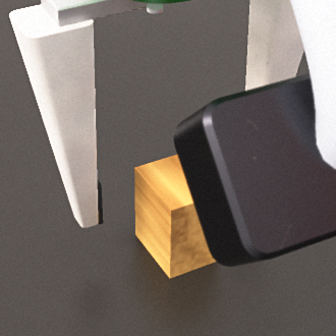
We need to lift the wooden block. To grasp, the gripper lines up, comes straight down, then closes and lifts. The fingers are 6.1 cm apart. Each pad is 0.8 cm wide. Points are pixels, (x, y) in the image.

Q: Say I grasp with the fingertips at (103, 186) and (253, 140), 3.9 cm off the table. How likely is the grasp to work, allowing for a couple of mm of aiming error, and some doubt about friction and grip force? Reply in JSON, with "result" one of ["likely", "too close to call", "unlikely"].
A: {"result": "unlikely"}
